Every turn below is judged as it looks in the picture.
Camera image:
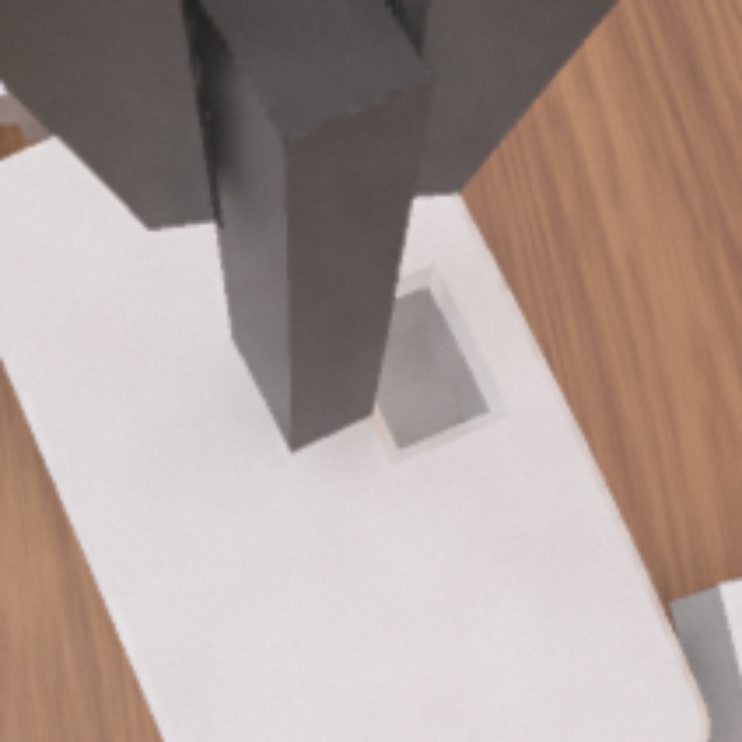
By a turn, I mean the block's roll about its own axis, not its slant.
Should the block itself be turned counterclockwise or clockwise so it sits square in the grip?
clockwise
